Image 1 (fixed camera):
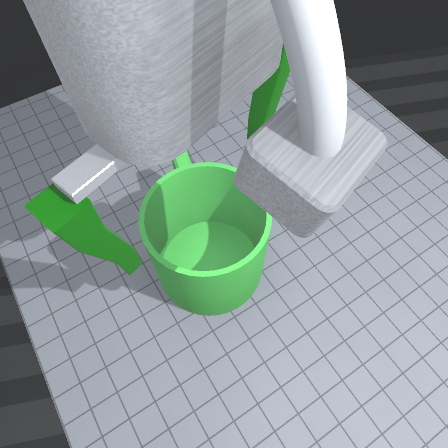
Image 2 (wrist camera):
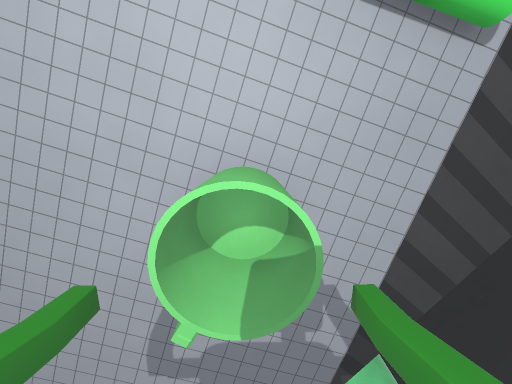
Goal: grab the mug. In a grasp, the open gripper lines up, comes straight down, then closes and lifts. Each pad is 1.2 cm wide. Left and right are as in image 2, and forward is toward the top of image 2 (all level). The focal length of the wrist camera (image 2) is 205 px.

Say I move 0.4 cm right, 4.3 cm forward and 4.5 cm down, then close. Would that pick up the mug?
No

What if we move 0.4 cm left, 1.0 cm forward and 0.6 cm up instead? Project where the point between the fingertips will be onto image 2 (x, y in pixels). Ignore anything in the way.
(213, 287)

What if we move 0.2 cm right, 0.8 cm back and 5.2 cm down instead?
(239, 254)

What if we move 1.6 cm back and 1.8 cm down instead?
(231, 299)
